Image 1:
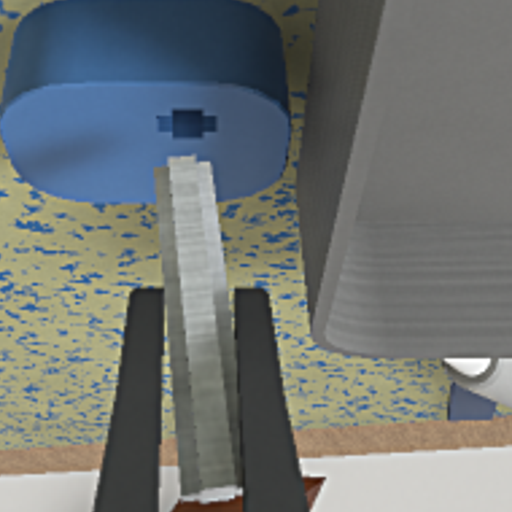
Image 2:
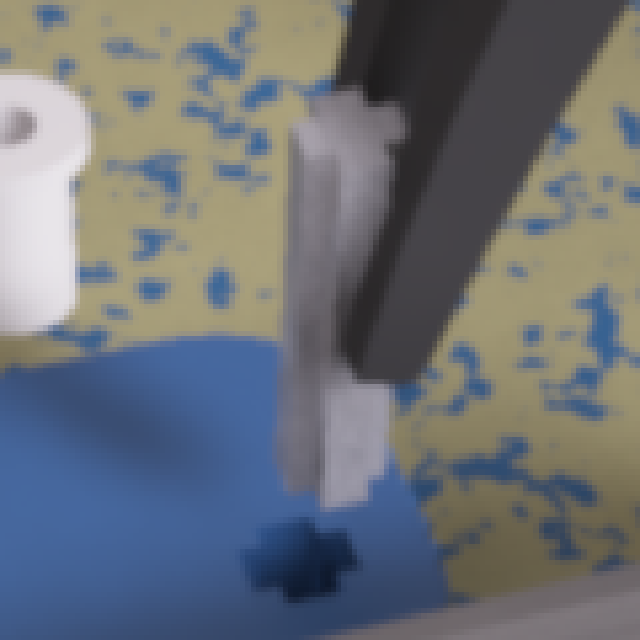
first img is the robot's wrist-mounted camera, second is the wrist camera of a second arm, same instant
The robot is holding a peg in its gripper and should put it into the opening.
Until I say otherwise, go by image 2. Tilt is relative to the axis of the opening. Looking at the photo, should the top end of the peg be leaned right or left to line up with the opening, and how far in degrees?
Left, 2°

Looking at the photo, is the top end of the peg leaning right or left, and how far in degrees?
Right, 2°

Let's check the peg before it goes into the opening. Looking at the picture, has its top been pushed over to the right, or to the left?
Right

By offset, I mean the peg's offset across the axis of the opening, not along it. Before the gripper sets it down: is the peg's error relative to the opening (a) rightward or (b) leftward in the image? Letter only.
a

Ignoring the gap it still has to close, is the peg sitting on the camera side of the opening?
No

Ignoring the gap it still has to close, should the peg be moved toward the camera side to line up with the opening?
Yes

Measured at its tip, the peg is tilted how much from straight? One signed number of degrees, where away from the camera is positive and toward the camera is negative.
+6°

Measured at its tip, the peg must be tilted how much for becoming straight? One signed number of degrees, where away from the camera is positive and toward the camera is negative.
-6°

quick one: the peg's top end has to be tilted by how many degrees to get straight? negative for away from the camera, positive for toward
-6°
